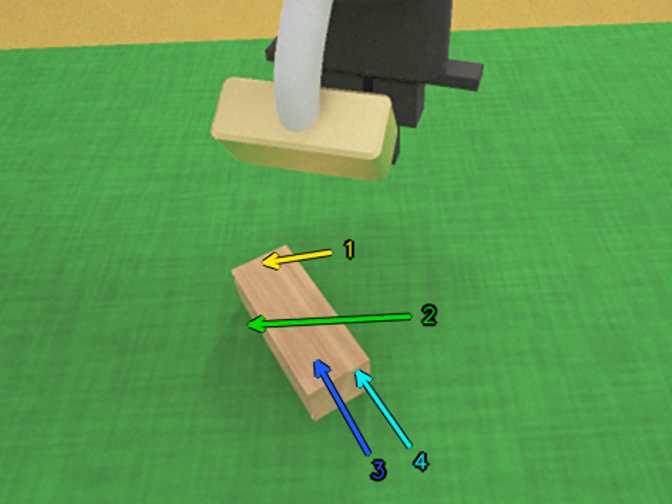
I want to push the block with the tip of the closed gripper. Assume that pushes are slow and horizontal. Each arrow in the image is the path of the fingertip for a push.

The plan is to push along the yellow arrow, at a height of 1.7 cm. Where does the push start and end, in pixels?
From [330, 252] to [265, 262]

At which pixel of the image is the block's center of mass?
[299, 327]

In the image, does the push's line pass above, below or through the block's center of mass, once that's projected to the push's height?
Above it

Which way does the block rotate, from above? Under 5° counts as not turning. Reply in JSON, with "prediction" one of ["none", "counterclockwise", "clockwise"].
{"prediction": "counterclockwise"}
